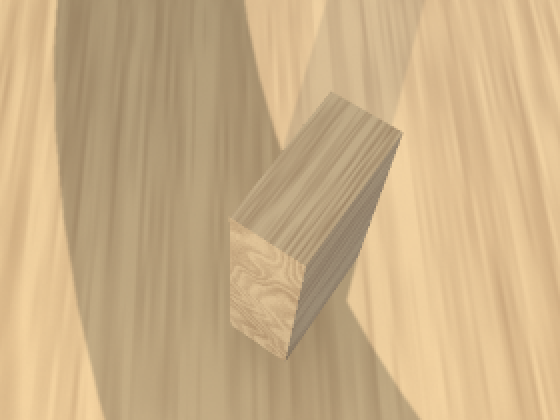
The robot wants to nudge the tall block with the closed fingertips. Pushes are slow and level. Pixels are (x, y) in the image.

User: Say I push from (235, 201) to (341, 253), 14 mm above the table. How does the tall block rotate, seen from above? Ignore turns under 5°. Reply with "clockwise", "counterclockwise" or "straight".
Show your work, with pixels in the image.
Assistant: In the image, it goes mostly right.
The center of mass is at (305, 240). Projected to the push's height, it's at (299, 273).
The push's line passes above the center of mass.
Pushing right, above the center of mass, turns it clockwise.
Answer: clockwise
